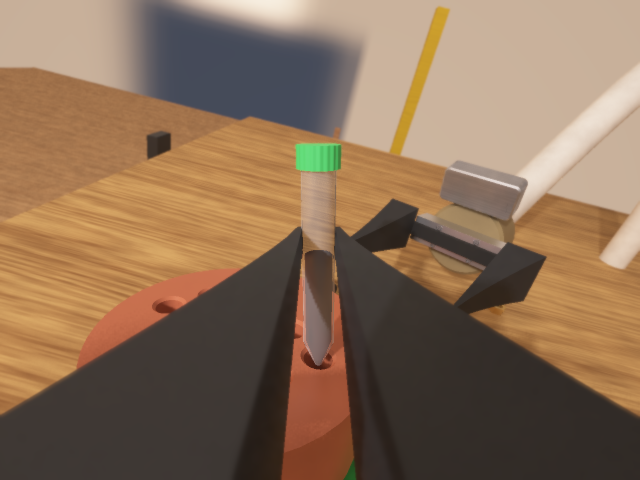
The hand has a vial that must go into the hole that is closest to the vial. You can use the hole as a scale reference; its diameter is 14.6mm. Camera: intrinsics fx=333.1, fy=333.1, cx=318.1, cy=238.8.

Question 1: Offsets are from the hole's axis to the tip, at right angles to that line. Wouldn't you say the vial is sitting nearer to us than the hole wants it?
Yes

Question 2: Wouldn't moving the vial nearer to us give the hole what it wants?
No

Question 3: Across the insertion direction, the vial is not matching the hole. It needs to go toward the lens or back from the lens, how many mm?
Back from the lens, 5.0 mm.

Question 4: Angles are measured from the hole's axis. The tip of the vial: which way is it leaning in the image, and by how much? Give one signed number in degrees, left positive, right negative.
-7.1°

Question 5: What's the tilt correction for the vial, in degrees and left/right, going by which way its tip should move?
7.1° left

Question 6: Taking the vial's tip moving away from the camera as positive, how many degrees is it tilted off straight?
-1.7°
